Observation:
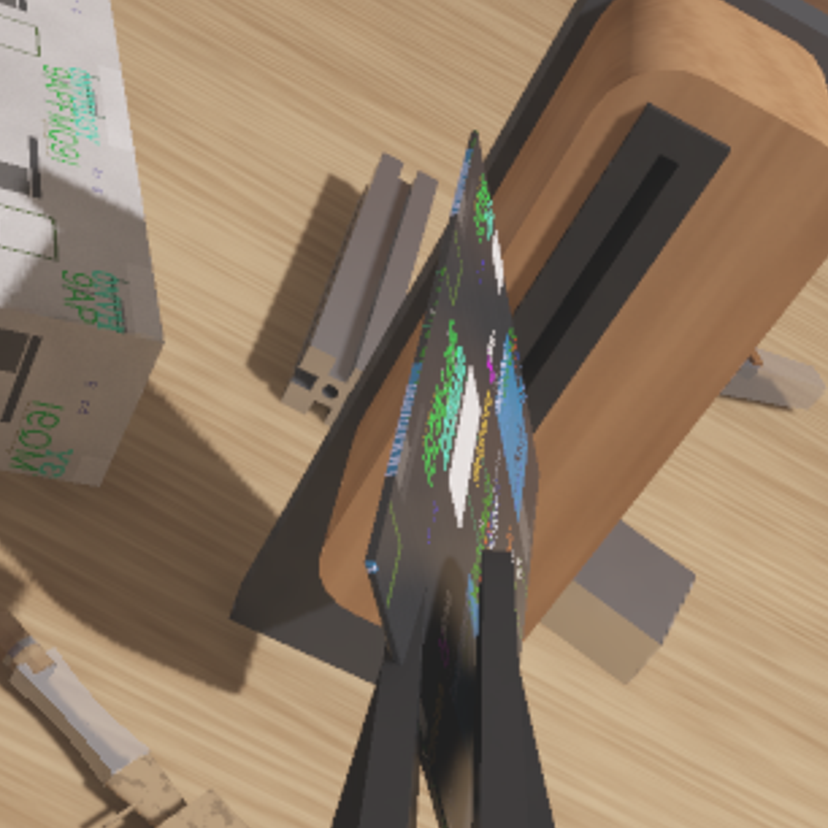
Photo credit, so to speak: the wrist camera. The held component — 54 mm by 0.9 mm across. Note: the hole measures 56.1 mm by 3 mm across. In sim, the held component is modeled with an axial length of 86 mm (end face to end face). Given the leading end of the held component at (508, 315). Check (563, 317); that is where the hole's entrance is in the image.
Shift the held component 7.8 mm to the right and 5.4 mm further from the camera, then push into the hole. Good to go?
Not yet. Twist the held component 37.8 degrees clockwise, as seen from its tail end. Then make that move, and slide it straight in.

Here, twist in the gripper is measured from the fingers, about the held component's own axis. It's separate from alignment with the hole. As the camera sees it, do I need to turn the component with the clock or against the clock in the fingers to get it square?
with

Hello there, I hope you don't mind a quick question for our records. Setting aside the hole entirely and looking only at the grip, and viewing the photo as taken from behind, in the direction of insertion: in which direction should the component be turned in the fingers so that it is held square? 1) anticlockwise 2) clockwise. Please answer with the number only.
2

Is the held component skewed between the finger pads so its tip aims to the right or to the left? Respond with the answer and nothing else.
Right
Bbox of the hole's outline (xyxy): [465, 153, 679, 456]
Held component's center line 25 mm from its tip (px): (492, 416)
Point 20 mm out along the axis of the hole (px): (556, 392)
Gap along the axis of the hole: 10.4 mm
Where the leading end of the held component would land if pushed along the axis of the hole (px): (513, 278)
